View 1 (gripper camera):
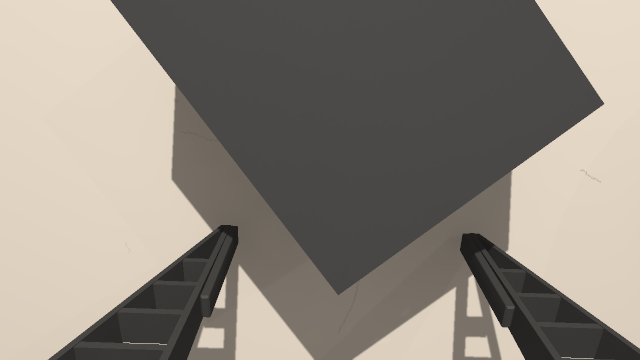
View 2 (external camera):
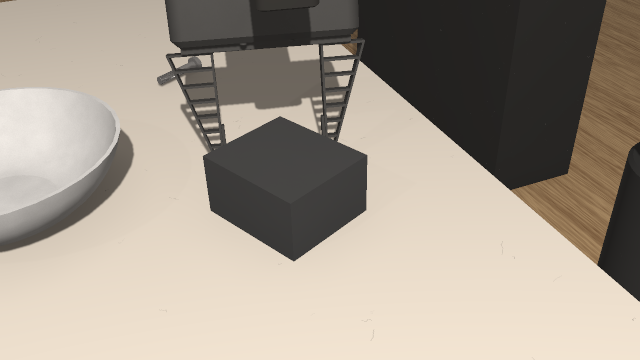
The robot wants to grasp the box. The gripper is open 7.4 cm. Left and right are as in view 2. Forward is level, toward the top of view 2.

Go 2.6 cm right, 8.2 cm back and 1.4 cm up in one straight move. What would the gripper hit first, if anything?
The box
